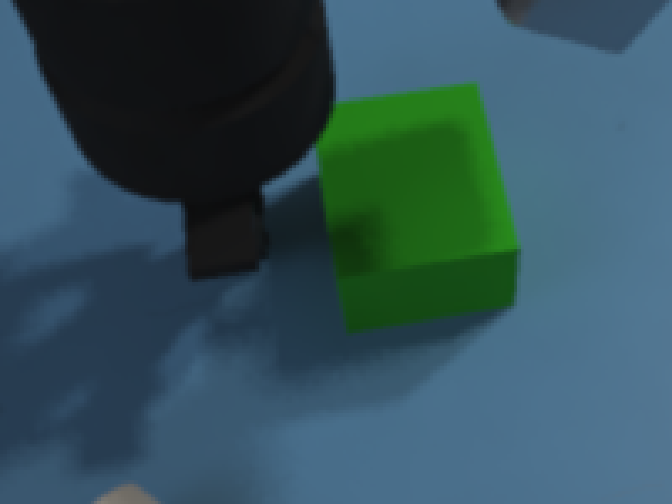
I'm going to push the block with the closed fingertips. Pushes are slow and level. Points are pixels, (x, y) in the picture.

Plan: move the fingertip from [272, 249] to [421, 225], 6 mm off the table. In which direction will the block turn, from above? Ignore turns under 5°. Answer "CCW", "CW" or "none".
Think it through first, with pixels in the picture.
In the picture, it goes mostly right.
The center of mass is at [412, 206]. Projected to the push's height, it's at [414, 227].
The push's line passes through the center of mass.
Pushing right, through the center of mass, slides it with almost no turn.
Answer: none
